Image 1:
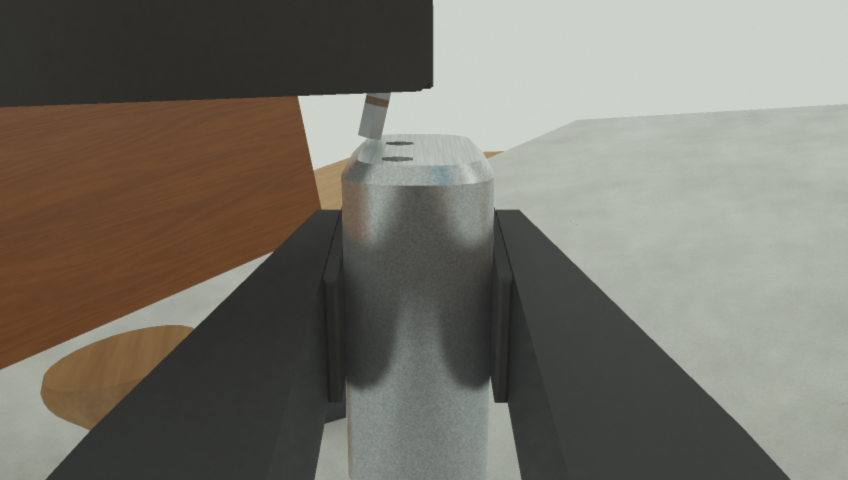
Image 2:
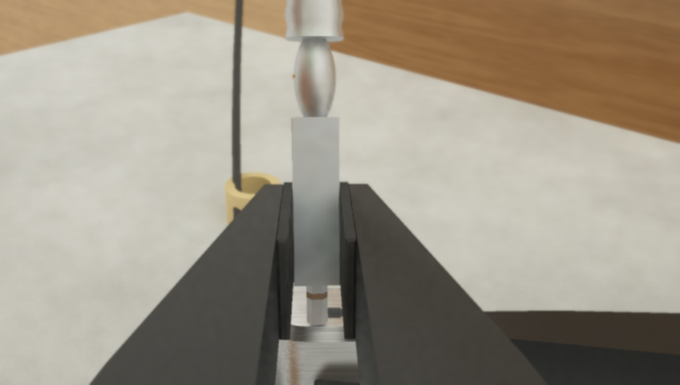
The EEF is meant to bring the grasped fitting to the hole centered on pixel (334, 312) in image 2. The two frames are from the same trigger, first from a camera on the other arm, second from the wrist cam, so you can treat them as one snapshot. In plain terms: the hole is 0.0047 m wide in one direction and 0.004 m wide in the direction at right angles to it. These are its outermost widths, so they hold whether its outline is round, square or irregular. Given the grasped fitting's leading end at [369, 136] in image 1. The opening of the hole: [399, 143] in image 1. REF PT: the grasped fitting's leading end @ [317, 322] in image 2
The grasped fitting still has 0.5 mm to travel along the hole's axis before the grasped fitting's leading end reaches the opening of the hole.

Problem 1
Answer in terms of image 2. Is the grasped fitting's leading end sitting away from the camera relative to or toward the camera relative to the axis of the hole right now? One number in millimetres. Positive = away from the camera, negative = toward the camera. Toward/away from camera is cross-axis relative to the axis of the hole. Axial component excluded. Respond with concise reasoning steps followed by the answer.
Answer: Image 2: tip at [317, 322], hole at [334, 312]
Image 1: tip at [369, 136], hole at [399, 143]
Let g be the gap along the axis, d the offset away from image 2's camera, and s the offset to the right in image 2
s ≈ -3.3 mm
In image 2 it looks -1.8 mm out along the axis: 0.87 g + 0.49 d + 0.01 s = -1.8
In image 1 it looks -4.5 mm across the axis (right is positive): 1.0 d - 0.02 s = -4.5
Solving: g = 0.5 mm, d = -4.6 mm
Answer: -4.6
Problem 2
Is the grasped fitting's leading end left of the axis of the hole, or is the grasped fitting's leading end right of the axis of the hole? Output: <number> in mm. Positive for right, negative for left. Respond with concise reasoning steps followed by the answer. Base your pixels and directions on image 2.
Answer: Tip at [317, 322], hole at [334, 312]
Gap along the axis ≈ 0.5 mm
Pushed straight in, it lands at [317, 324]
Its miss has a component of 16.9 px left
Scale that way ≈ 5.14 px/mm
Offset = 16.9 / 5.14 = 3.3 mm
Answer: -3.3
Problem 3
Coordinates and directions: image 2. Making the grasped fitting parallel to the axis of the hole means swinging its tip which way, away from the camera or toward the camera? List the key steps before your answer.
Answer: If it were straight, the grasped fitting would be seen about 60° from end-on
It's seen about 73° from end-on
Its tail end leans 73 - 60 = 13° away from the camera, so its tip points toward the camera
Answer: away
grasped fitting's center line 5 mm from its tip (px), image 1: [376, 104]
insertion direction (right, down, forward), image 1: [0.00, 0.97, 0.25]
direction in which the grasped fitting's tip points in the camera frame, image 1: [-0.23, 0.95, 0.23]
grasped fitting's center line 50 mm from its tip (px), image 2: [314, 56]
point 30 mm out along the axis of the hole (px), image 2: [334, 167]
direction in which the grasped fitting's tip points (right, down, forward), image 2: [0.01, 0.99, 0.11]
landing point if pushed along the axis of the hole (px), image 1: [369, 140]
